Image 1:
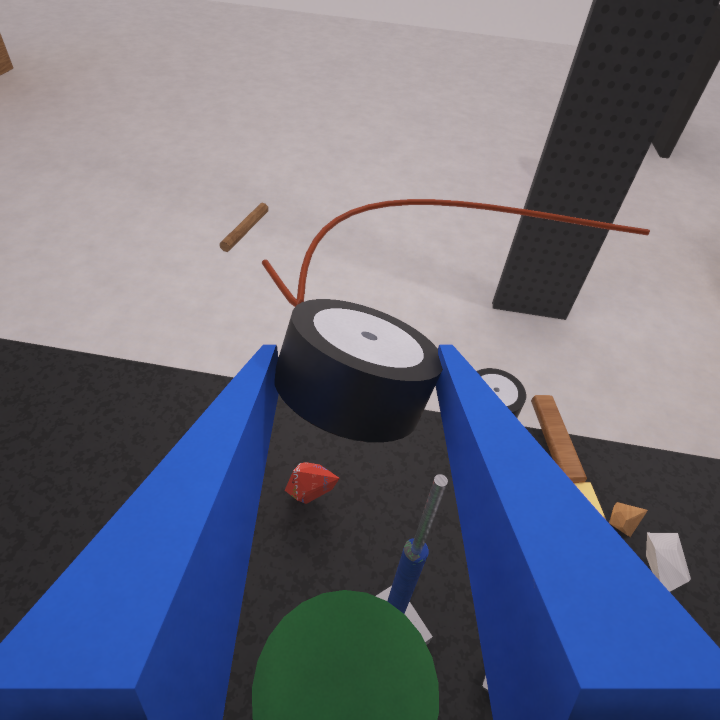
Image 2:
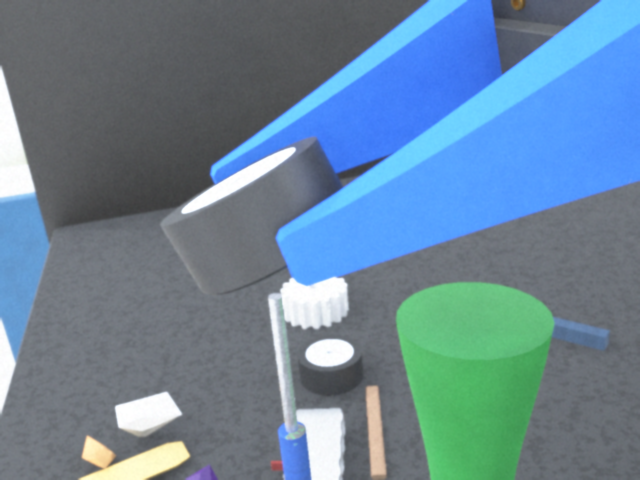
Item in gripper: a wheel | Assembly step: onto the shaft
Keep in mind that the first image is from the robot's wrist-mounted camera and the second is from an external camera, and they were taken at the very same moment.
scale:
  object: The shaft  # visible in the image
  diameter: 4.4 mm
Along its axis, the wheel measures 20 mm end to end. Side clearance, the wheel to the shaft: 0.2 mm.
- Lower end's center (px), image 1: (346, 395)
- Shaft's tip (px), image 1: (440, 480)
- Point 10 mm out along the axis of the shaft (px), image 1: (446, 463)
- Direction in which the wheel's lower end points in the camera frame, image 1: [-0.32, 0.84, 0.43]
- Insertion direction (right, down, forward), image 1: [-0.07, 0.69, 0.72]
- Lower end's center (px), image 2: (277, 248)
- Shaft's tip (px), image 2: (275, 296)
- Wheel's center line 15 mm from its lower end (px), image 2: (248, 196)
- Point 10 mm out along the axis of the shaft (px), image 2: (271, 268)
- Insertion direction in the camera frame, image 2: [0.09, 0.92, 0.38]
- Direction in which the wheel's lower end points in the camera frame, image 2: [0.47, 0.85, 0.25]
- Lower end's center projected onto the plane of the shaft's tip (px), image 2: (290, 351)
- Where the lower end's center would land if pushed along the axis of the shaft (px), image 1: (341, 454)
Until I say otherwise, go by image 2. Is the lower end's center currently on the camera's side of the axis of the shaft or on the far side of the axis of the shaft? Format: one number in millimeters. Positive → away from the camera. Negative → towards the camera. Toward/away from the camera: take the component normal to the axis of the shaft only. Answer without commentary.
-33.1
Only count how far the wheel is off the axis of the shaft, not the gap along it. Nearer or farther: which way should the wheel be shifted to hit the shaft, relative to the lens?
Farther
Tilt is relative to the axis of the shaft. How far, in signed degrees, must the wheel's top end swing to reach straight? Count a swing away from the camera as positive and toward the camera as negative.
-9°
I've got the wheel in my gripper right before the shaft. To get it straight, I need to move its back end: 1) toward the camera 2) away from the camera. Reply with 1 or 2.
1
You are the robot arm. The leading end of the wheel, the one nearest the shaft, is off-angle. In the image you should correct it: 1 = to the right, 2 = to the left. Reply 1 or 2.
2
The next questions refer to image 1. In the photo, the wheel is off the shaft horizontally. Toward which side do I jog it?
The right side
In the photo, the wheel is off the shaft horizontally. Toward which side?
The left side
